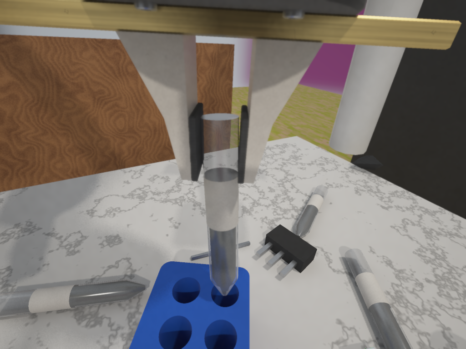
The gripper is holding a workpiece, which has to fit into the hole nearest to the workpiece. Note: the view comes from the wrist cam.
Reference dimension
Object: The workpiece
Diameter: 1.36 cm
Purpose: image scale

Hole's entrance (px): (225, 293)
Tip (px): (224, 292)
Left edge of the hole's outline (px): (211, 292)
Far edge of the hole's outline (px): (225, 280)
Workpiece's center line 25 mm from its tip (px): (223, 255)
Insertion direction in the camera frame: [-0.05, 0.86, 0.51]
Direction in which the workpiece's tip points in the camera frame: [0.01, 0.91, 0.41]
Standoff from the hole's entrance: 2 mm
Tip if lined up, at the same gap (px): (225, 290)
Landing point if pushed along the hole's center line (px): (224, 295)
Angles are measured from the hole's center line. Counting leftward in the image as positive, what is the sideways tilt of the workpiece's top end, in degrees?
3.2°
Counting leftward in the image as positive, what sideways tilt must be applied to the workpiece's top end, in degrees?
-3.2°
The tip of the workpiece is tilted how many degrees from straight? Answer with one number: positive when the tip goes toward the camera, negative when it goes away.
+6.6°
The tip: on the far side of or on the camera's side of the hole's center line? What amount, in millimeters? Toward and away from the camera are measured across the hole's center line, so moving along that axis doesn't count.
1 mm to the camera's side
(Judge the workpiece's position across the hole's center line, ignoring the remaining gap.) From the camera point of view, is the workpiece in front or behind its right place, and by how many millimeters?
In front, 1 mm
